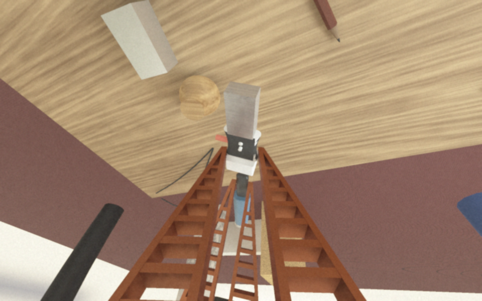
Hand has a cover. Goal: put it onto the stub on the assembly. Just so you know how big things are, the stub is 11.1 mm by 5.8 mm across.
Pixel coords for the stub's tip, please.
(242, 175)
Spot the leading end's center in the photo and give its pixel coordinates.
(242, 164)
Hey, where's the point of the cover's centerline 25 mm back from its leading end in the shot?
(242, 142)
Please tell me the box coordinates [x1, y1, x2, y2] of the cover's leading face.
[225, 153, 257, 176]
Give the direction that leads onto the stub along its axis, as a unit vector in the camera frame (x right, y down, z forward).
[0.00, 0.60, 0.80]
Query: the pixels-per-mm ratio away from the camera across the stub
1.0
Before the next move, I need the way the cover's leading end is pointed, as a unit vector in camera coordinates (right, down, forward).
[0.00, 0.61, 0.80]
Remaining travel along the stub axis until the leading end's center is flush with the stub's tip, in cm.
2.34 cm
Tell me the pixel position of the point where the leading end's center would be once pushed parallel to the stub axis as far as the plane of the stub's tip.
(241, 179)
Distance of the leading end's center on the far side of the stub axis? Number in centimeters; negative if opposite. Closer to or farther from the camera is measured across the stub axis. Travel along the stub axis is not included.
-0.43
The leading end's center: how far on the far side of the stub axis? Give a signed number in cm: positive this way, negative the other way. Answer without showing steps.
-0.43
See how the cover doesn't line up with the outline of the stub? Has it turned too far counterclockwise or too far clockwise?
clockwise
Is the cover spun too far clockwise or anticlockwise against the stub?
clockwise
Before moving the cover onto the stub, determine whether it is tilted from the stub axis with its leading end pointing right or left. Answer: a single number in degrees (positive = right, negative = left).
0
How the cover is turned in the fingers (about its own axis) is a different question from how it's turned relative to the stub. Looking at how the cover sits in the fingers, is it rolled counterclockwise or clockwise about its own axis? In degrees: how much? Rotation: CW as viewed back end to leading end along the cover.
16 degrees clockwise
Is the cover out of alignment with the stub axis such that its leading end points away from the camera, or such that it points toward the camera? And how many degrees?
0 degrees
